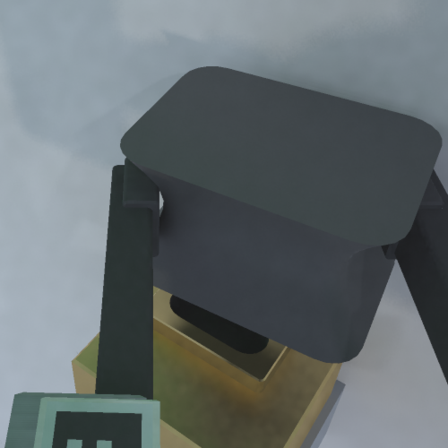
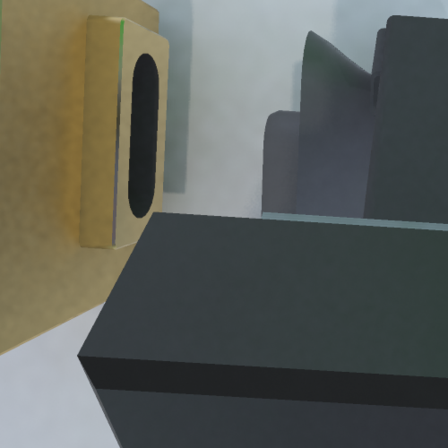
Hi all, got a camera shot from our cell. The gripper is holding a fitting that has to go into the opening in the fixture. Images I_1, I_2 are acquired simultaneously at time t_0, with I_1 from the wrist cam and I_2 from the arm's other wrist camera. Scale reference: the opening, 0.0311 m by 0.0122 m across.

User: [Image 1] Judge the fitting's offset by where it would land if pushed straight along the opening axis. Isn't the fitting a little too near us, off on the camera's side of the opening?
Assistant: Yes
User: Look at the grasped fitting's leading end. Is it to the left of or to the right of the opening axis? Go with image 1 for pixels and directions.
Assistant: Right
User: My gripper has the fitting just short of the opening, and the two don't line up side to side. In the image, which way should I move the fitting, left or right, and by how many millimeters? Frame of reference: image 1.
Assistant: Left, 7.9 mm
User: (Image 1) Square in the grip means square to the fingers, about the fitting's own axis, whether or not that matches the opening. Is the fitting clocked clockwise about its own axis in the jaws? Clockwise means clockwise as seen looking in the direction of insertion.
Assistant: Yes
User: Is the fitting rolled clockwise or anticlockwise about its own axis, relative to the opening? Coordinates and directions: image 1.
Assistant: Anticlockwise
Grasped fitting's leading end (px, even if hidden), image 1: (254, 278)
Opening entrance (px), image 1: (217, 318)
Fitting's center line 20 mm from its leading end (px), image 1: (263, 223)
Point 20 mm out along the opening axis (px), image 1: (223, 273)
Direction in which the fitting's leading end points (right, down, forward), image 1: [0.04, 0.75, 0.66]
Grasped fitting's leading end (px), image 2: (268, 190)
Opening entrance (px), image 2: (144, 136)
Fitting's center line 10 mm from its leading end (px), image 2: (321, 193)
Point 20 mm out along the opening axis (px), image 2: (250, 143)
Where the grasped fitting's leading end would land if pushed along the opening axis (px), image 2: (142, 182)
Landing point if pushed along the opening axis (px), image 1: (244, 333)
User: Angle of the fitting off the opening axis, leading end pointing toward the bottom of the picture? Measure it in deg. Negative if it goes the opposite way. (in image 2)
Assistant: 0
